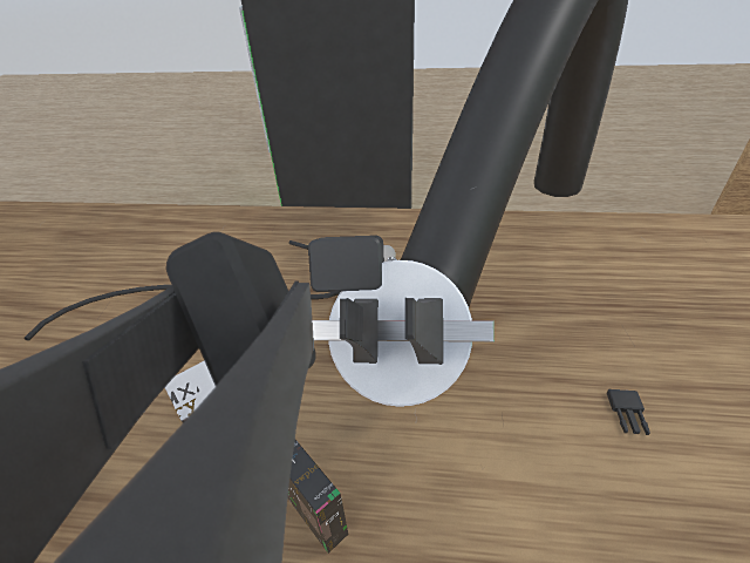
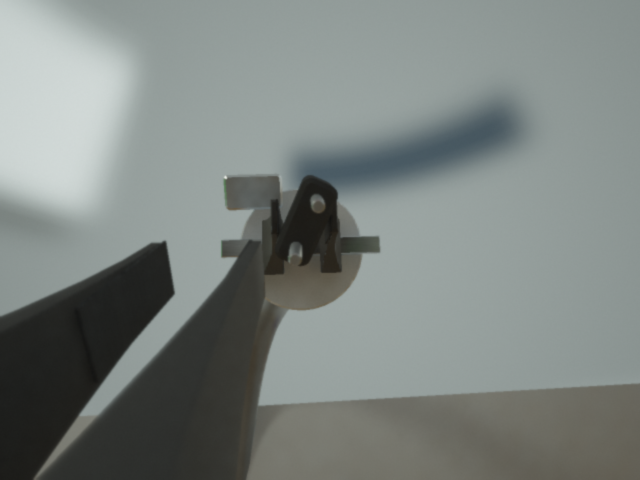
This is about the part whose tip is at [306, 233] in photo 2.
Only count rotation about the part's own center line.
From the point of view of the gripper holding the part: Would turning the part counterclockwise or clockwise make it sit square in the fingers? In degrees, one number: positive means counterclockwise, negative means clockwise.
-24.4

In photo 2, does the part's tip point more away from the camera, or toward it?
toward

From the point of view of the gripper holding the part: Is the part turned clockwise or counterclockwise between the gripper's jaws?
counterclockwise

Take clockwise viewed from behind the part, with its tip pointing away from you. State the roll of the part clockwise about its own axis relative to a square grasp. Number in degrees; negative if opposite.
-24.4

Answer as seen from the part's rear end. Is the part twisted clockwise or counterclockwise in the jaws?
counterclockwise
